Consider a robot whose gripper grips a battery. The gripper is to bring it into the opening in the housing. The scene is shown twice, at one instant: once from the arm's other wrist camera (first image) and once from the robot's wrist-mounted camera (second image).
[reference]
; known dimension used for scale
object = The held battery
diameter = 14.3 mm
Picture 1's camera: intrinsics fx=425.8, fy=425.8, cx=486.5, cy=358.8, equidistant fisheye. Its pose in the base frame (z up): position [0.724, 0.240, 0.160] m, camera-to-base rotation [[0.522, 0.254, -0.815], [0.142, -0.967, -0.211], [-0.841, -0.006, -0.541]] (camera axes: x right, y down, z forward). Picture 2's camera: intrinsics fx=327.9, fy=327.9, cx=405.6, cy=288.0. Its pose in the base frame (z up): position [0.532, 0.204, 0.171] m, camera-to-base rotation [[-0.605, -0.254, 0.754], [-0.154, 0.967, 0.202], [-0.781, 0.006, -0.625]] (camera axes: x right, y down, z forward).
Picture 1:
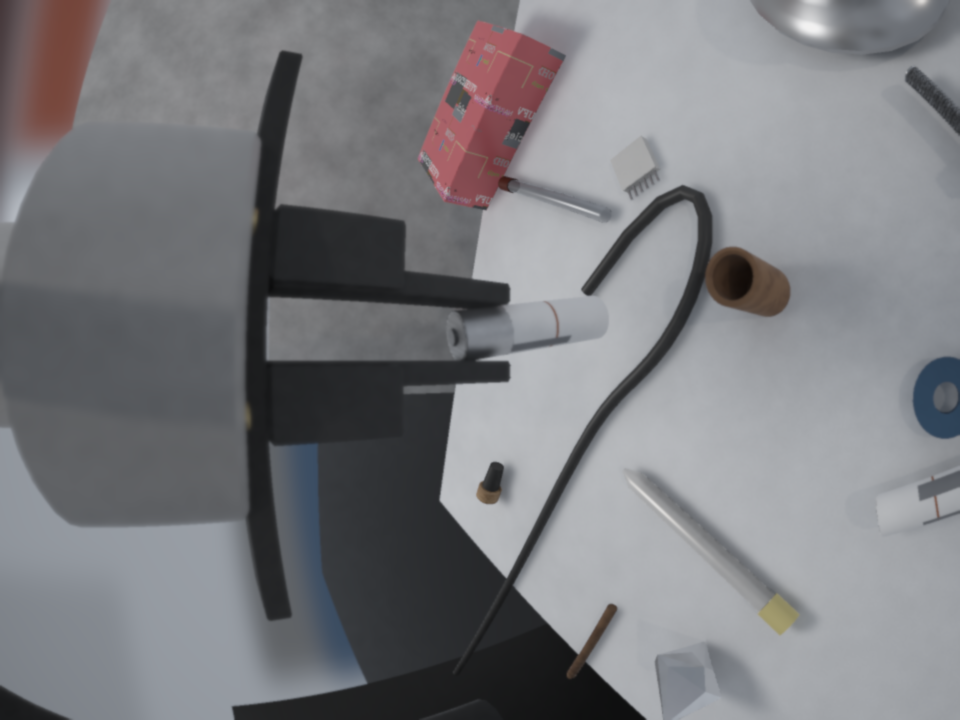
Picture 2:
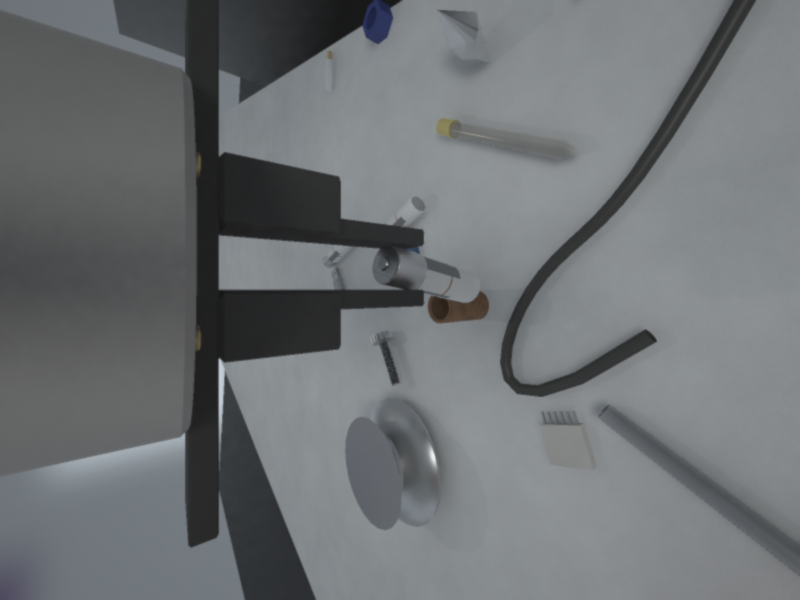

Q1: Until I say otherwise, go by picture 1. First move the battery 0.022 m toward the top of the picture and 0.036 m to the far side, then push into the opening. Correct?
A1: No. That move goes the wrong way. Tilt the battery's rear end 11° toward the top of the picture and 4° to the near side, pivoting on its leading end. Move the battery 0.022 m toward the top of the picture and 0.036 m to the near side. Then push it straight in.
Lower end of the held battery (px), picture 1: (595, 317)
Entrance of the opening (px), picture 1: (731, 276)
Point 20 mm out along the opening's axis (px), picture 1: (701, 265)
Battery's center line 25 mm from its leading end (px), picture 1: (532, 325)
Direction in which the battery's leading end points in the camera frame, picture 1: [0.89, -0.16, 0.44]
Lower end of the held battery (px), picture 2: (466, 287)
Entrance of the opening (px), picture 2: (438, 307)
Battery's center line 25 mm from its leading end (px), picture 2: (431, 277)
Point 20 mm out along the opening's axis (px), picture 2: (412, 308)
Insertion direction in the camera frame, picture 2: [0.78, -0.01, 0.62]
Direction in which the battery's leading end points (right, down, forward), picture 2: [0.70, 0.16, 0.70]
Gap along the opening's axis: 0.021 m
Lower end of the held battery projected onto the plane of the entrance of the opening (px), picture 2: (495, 287)
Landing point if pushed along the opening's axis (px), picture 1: (634, 321)

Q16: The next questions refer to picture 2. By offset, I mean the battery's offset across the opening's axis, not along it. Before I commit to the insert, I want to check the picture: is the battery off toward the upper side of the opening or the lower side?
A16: It's off toward the upper side in the picture.

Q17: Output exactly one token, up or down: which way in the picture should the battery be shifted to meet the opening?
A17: down
